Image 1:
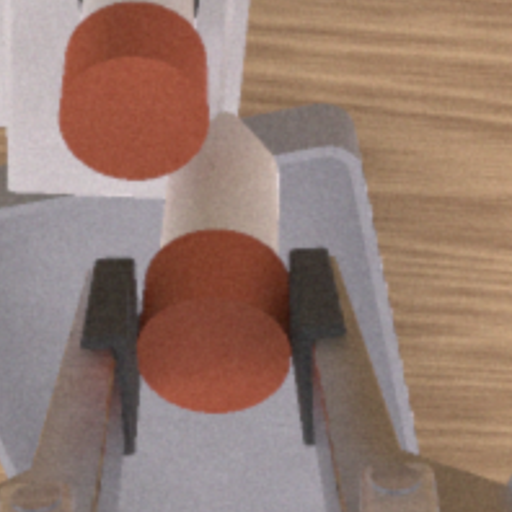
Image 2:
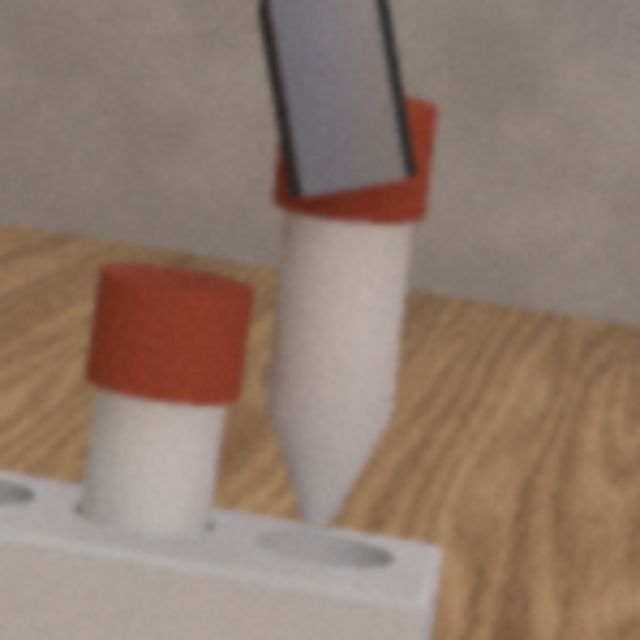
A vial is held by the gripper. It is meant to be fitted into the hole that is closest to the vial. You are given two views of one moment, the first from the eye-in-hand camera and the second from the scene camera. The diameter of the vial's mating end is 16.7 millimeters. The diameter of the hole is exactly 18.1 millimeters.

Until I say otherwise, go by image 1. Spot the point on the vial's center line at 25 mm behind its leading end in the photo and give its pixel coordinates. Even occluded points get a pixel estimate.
(221, 215)

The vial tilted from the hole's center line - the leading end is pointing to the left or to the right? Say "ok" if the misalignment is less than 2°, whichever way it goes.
right

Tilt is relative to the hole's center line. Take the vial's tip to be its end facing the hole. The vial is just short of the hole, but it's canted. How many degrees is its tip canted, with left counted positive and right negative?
-3°

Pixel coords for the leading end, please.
(226, 122)

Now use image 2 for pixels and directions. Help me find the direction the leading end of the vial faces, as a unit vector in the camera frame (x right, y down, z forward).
[-0.09, 0.97, 0.22]

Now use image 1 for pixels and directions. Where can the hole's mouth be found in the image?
(133, 129)

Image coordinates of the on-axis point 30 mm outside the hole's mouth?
(128, 250)

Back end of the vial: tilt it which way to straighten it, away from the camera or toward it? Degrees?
Away from the camera, 2°

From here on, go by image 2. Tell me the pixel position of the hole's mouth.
(324, 548)

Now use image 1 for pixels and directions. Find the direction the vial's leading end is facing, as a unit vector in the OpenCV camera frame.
[0.01, -0.60, 0.80]

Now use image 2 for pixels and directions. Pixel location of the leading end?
(317, 519)

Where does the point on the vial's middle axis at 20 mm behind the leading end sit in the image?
(332, 371)

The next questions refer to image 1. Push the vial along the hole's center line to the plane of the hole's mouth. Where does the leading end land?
(226, 121)

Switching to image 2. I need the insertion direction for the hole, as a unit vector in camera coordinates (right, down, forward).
[-0.14, 0.98, 0.17]

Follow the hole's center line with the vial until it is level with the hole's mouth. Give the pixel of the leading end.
(316, 522)

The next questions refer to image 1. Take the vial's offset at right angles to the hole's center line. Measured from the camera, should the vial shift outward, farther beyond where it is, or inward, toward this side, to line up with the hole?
Outward

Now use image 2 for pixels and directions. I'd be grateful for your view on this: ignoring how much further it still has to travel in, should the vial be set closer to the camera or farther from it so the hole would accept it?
closer

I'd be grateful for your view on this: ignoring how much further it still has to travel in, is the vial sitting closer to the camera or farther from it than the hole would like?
farther
